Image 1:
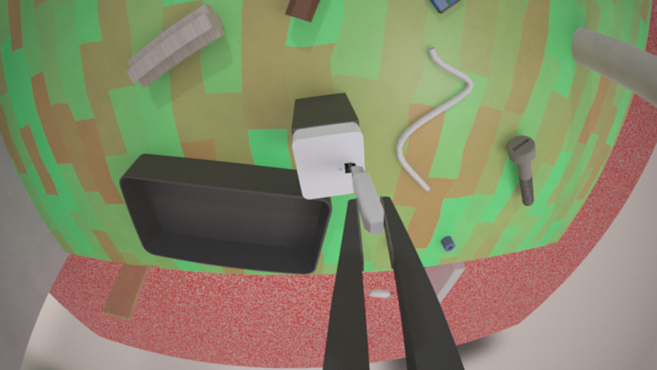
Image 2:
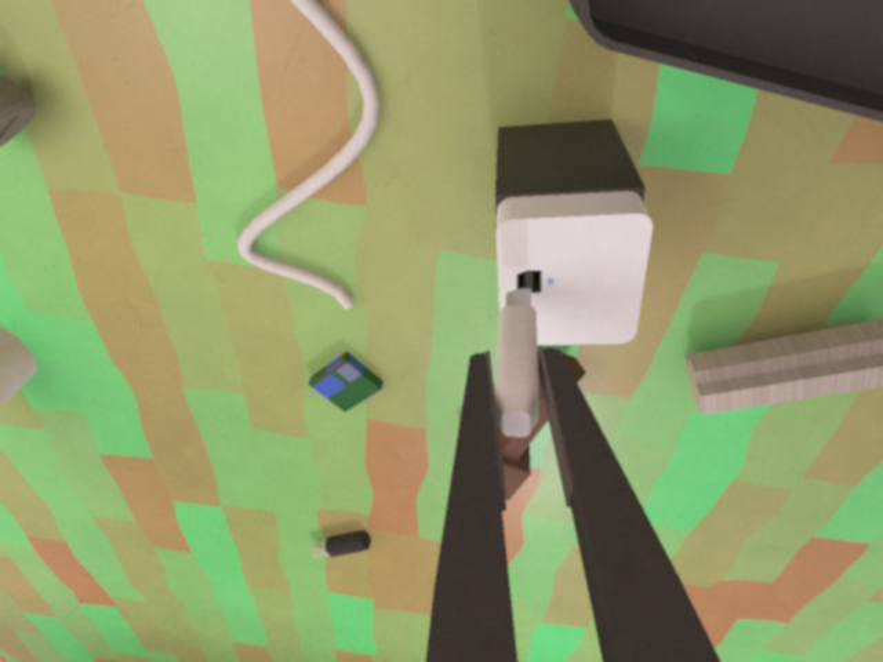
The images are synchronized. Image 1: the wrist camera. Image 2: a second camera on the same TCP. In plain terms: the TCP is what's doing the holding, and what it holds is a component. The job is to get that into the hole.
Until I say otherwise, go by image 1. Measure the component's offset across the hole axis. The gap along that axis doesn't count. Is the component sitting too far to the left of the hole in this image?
No

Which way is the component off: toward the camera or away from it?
Toward the camera, 1.1 mm.
